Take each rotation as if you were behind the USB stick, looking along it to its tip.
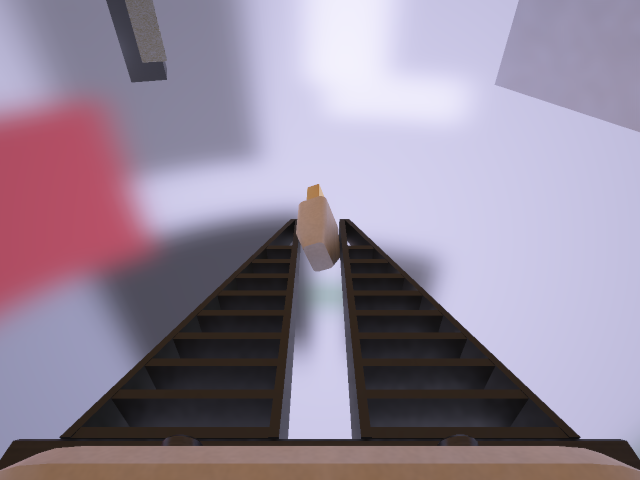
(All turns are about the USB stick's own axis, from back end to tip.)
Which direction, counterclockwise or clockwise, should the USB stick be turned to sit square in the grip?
Clockwise
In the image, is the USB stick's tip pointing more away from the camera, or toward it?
Away
